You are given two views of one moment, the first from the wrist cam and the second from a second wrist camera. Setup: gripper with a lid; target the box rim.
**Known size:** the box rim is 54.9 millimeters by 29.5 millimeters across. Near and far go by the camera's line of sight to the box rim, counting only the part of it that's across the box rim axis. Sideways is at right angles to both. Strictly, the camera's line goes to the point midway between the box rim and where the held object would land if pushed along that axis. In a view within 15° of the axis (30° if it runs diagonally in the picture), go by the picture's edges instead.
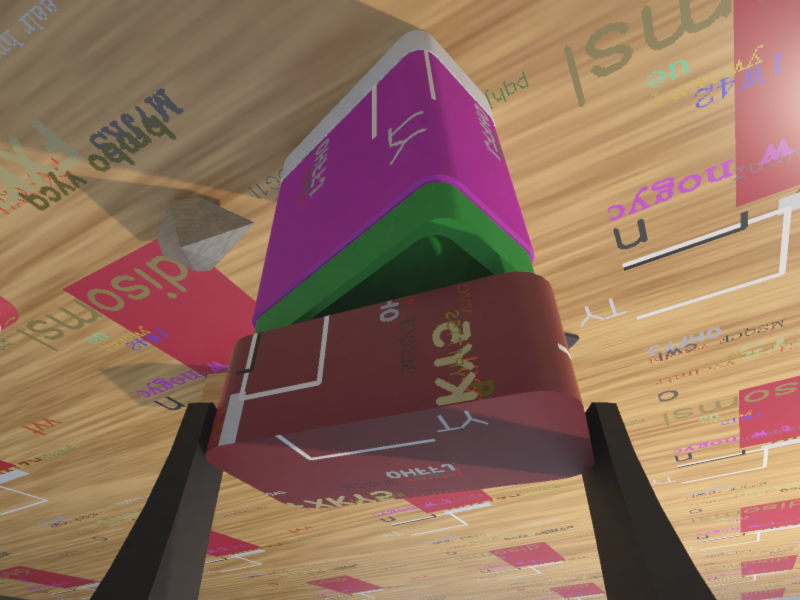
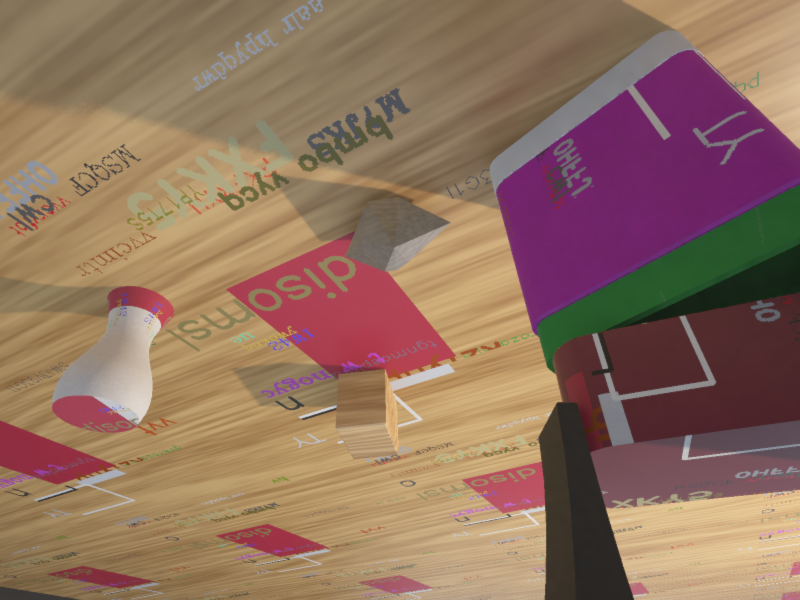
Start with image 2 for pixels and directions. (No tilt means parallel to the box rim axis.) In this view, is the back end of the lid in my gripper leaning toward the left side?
Yes
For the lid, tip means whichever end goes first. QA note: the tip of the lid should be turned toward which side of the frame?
Left
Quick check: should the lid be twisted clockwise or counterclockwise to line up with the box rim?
counterclockwise
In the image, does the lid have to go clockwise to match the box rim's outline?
No.
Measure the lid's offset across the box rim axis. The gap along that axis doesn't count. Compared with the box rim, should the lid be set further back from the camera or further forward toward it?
Further forward
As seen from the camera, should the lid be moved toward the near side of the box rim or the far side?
near
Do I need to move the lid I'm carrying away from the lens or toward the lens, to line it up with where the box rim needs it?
I need to move it toward the lens.
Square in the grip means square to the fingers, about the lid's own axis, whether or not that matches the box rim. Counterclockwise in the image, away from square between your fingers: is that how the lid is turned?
Yes
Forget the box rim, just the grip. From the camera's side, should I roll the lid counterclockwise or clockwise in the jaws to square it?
clockwise
